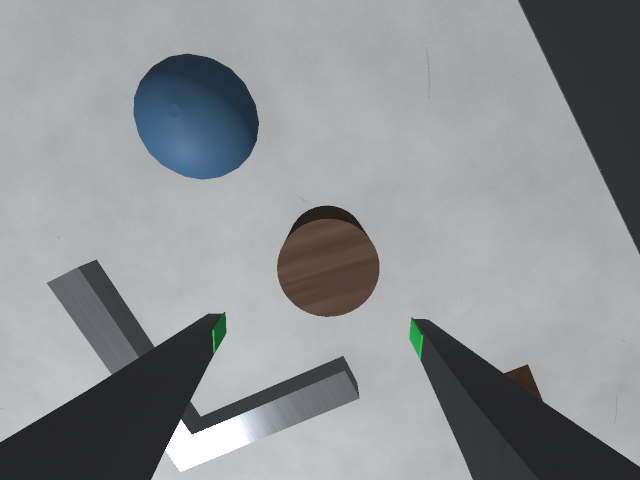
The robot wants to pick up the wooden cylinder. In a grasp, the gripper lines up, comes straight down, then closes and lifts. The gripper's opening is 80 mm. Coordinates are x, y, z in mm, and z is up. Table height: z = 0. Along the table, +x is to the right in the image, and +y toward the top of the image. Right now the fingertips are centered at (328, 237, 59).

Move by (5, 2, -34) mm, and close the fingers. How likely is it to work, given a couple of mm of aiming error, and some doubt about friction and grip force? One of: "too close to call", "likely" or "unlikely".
too close to call

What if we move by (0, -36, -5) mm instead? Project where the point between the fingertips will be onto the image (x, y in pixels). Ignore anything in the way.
(318, 389)

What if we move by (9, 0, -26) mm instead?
(335, 300)

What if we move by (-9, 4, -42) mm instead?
(302, 283)

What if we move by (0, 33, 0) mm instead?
(317, 251)
